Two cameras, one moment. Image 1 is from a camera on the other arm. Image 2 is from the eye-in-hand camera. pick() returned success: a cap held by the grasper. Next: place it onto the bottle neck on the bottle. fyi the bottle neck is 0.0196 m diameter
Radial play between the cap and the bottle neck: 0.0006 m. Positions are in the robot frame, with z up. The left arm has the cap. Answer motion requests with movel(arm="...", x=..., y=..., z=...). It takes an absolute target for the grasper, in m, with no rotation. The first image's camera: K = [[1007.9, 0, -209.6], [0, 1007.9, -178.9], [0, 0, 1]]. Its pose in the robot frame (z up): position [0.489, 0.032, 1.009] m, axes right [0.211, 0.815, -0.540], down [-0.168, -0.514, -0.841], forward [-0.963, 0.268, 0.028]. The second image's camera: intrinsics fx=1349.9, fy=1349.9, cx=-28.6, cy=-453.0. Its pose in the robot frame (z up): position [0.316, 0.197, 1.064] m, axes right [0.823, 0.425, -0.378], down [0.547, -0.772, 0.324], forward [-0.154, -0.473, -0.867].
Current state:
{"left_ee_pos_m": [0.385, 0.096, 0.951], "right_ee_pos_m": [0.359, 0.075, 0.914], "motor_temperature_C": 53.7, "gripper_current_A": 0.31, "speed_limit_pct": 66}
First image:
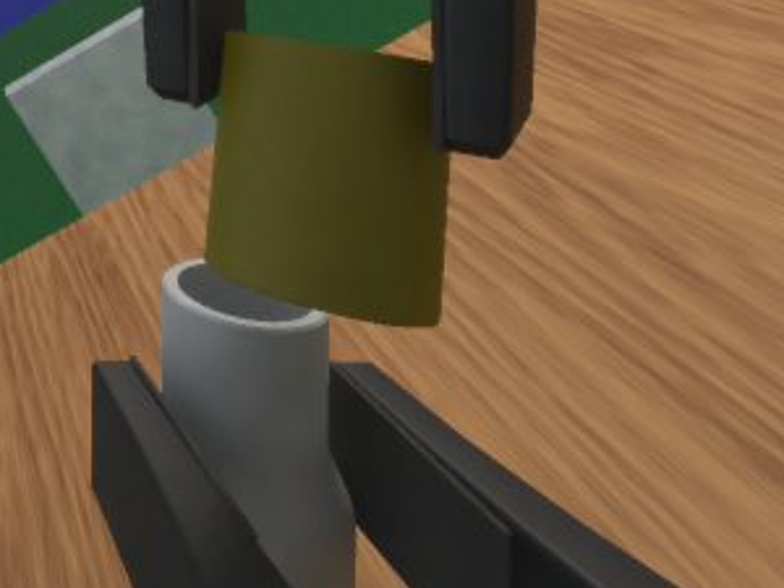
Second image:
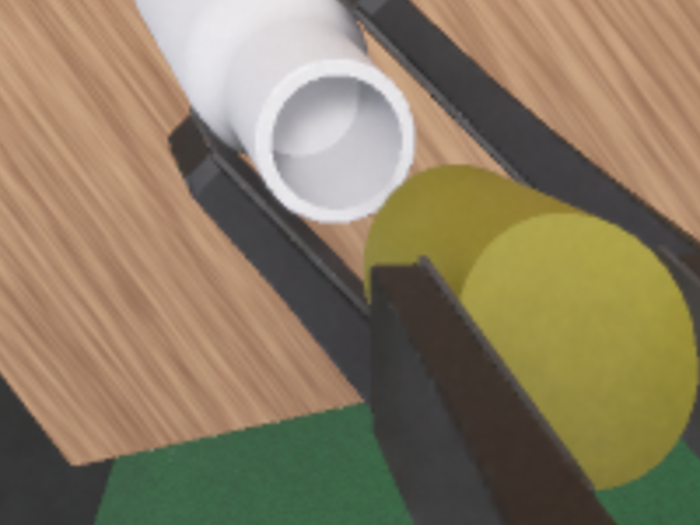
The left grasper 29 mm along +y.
movel(arm="left", x=0.385, y=0.125, z=0.951)
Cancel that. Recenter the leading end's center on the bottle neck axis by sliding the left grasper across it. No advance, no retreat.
movel(arm="left", x=0.369, y=0.100, z=0.952)
